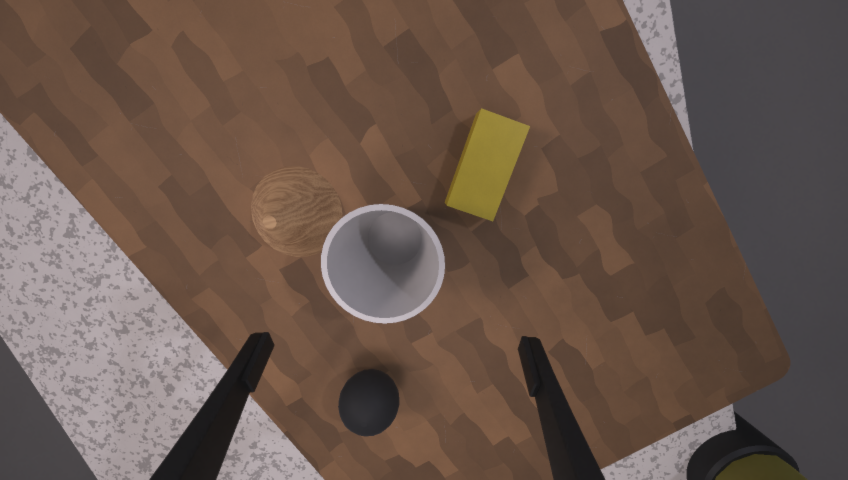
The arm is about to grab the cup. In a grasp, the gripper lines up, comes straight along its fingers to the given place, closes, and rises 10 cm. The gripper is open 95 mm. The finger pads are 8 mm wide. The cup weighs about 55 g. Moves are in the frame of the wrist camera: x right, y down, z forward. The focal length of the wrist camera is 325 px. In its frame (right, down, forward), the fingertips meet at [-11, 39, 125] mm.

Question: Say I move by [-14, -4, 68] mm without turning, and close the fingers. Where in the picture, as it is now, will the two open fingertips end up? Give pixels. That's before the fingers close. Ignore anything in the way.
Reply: [302, 296] and [462, 299]

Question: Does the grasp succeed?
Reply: No

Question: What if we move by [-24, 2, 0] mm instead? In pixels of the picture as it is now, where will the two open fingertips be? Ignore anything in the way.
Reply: [211, 344] and [457, 348]

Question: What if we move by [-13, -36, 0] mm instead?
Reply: [238, 244] and [485, 248]
